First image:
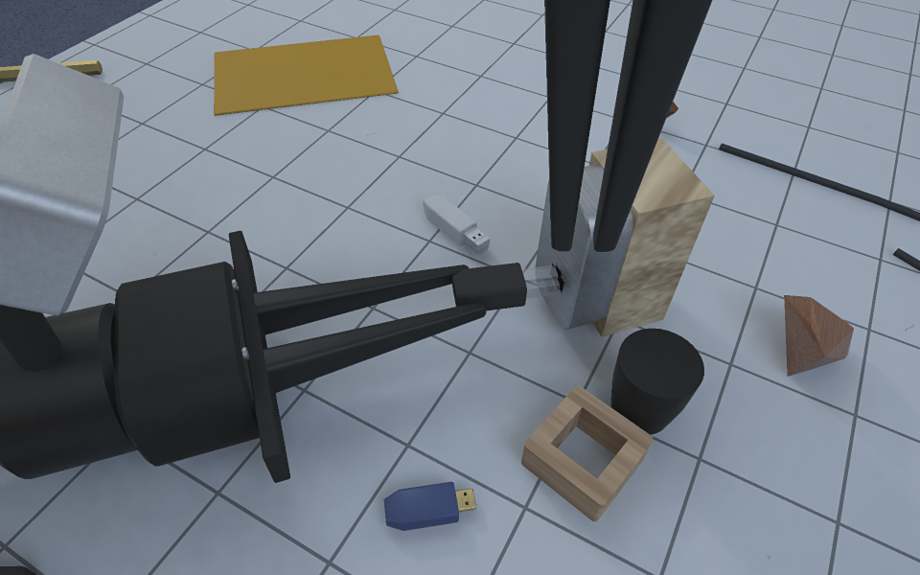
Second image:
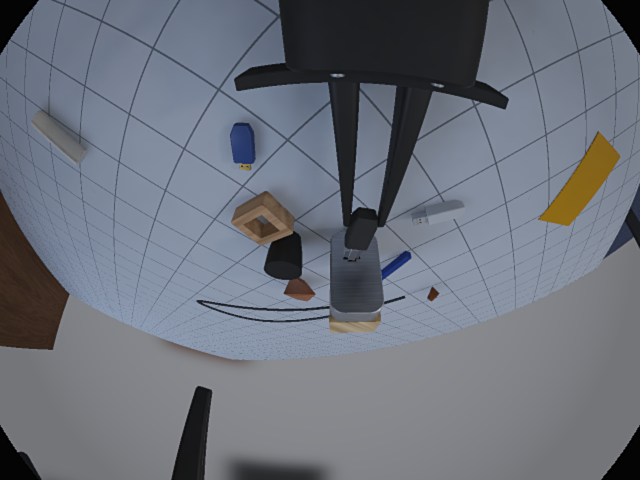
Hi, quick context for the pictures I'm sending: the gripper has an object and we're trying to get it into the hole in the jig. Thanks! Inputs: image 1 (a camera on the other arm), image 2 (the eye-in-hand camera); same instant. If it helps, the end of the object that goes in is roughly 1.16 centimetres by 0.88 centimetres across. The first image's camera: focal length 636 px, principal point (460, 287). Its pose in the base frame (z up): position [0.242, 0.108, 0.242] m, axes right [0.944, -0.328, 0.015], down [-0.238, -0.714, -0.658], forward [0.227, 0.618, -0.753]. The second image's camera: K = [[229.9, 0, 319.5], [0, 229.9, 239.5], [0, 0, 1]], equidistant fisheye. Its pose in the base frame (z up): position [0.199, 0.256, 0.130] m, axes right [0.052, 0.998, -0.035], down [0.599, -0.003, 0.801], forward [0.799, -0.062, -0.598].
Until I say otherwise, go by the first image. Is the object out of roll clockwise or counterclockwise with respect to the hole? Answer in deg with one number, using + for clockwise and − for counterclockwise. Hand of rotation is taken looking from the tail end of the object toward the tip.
1

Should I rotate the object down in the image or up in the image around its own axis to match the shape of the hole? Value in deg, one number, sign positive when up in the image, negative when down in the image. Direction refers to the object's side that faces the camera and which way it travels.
1

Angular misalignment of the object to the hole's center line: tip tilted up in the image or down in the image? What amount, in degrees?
down, 7 degrees

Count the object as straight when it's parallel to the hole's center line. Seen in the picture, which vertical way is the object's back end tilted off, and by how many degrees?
Up, 7°

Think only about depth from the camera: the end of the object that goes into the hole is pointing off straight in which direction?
Toward the camera

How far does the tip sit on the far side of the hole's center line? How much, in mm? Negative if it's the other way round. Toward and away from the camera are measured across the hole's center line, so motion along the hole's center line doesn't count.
-1

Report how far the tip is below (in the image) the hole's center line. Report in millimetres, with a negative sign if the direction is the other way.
1
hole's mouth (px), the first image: (557, 278)
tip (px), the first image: (555, 279)
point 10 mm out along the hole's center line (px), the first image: (536, 283)
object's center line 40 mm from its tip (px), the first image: (466, 291)
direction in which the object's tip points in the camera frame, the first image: [0.99, -0.12, 0.10]
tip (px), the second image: (350, 254)
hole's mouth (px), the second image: (352, 255)
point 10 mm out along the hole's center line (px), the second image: (353, 247)
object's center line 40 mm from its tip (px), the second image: (365, 219)
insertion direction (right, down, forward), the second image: [0.05, 0.60, 0.80]
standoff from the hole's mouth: 1 mm
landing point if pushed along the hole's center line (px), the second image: (350, 255)
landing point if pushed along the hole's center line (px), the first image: (558, 279)
